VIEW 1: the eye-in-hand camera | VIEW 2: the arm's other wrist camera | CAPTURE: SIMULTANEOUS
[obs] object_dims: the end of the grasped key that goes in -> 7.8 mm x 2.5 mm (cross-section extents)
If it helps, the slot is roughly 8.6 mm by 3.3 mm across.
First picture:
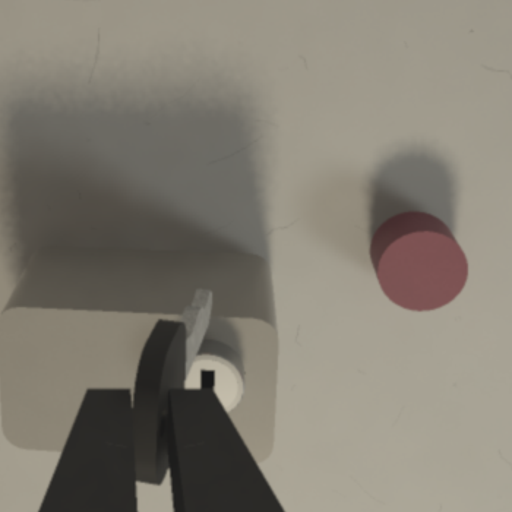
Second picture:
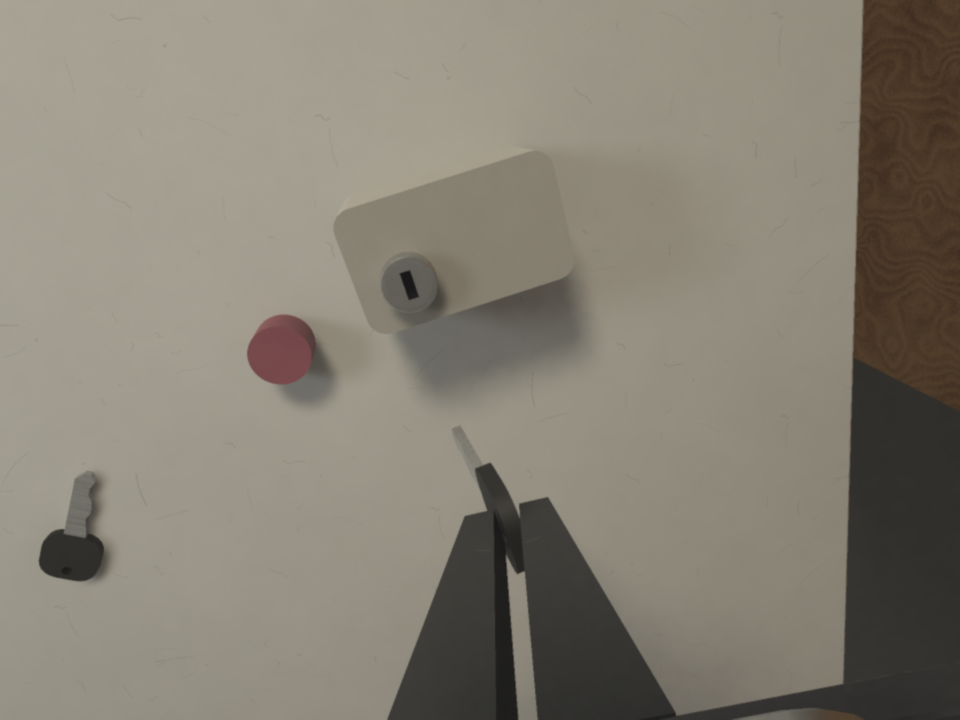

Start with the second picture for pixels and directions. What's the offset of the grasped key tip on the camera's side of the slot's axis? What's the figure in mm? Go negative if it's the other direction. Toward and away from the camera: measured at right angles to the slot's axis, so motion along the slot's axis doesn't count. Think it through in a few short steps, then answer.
The second picture: tip at (456, 433), slot at (409, 285)
The first picture: tip at (205, 298), slot at (207, 386)
Let g be the gap along the axis, d the offset away from the second picture's camera, and s the offset to the right in the second picture
s ≈ 4.9 mm
In the second picture it looks 41.6 mm out along the axis: 0.25 g + 0.97 d - 0.05 s = 41.6
In the first picture it looks -16.1 mm out along the axis: 0.52 g - 0.85 d - 0.09 s = -16.1
Solving: g = 28.4 mm, d = 35.8 mm
=> -35.8
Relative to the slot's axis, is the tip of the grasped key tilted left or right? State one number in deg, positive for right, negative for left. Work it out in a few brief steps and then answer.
Tip at (456, 433)
30 mm back along its center line: (490, 493)
If it were straight, that would be at (471, 495)
The difference has a component of 19.2 px right
At about 4.36 px/mm, that's 19.2 / 4.36 = 4.4 mm
Its tail end leans asin(4.4 / 30) = 8° that way, so its tip points left
=> -8
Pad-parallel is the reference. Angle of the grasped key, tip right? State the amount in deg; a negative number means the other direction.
-16
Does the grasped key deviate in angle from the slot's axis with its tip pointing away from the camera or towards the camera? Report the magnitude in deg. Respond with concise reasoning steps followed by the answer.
Tip at (456, 433)
30 mm back along its center line: (490, 493)
If it were straight, that would be at (471, 495)
The difference has a component of 3.4 px away from the camera
At about 3.68 px/mm, that's 3.4 / 3.68 = 0.9 mm
Its tail end leans asin(0.9 / 30) = 2° that way, so its tip points towards the camera
=> towards, 2 degrees
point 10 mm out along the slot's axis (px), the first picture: (206, 410)
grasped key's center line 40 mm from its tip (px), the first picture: (159, 402)
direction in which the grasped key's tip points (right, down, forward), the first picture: [0.27, -0.26, 0.93]
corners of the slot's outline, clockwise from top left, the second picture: (399, 273), (410, 269), (419, 297), (408, 300)
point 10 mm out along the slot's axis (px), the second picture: (410, 294)
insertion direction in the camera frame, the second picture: [-0.14, -0.36, 0.92]
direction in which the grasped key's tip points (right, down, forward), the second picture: [-0.29, -0.35, 0.89]
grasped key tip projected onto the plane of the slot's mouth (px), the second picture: (447, 391)
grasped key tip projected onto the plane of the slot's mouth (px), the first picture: (209, 240)
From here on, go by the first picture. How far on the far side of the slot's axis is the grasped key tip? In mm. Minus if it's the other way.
-36.2
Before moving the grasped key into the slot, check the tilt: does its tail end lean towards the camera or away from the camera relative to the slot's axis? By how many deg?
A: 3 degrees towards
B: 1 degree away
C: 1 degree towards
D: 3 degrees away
A
